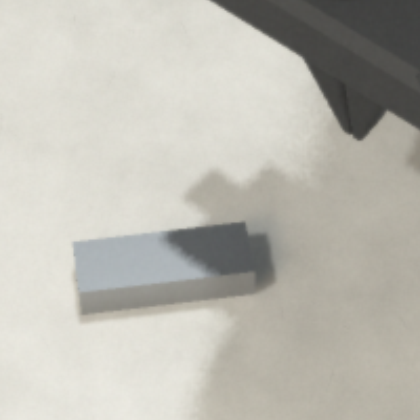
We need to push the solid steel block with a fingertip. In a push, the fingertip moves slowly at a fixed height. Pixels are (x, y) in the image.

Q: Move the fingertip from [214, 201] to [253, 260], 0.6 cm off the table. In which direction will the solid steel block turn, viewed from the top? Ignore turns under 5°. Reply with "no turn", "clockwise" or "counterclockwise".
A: clockwise
